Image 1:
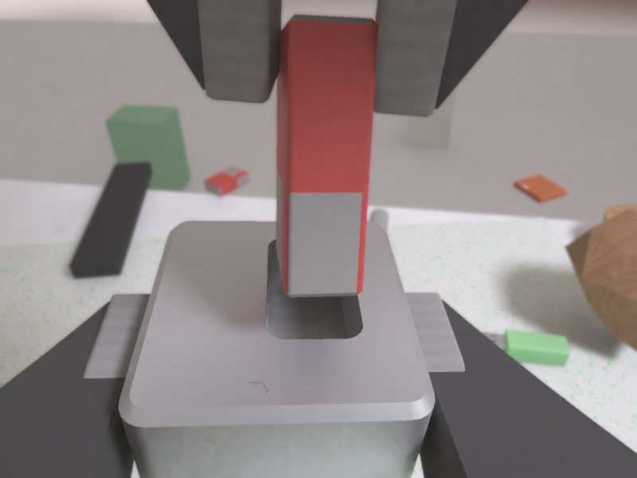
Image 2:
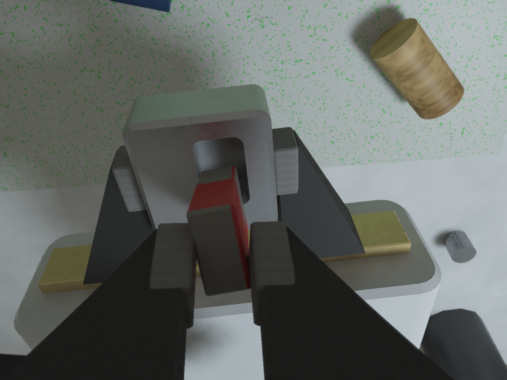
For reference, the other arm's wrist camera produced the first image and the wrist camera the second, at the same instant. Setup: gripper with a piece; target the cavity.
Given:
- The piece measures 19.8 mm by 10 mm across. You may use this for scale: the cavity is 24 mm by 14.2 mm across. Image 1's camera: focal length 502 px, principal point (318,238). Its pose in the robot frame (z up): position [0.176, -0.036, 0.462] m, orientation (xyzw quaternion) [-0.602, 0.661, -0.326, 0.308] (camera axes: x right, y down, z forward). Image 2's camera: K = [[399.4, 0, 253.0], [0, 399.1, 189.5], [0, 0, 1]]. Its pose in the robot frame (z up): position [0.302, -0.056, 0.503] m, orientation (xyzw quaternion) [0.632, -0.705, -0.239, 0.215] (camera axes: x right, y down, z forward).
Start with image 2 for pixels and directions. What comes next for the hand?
Tilt the piece's tail end 2° right and 20° farther from the camera, pivoting on its tip. Roll it 4° clockwise, as seen from its tail end. Move the piece 5 mm closer to the camera. Then slide it straight in.
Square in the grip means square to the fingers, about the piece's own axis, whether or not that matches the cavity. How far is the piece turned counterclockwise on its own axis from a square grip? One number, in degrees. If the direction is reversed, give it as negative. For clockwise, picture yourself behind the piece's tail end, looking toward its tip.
11
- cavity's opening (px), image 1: (311,282)
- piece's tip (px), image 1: (314,271)
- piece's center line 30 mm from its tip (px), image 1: (321,50)
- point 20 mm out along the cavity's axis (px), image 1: (317,172)
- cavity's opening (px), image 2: (222,174)
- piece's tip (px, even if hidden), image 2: (224,201)
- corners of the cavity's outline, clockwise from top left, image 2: (190,141), (242,136), (250,203), (205,208)
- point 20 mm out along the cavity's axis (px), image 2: (223,220)
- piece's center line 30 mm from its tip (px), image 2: (220,247)
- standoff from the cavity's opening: 6 mm
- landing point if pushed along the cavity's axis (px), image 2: (224,187)
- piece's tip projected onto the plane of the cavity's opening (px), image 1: (312,303)
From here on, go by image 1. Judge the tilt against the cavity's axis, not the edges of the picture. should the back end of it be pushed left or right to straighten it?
right
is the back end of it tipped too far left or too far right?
left
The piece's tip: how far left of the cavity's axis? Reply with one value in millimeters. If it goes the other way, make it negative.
0
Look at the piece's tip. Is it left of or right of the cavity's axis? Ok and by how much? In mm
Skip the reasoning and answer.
0 mm
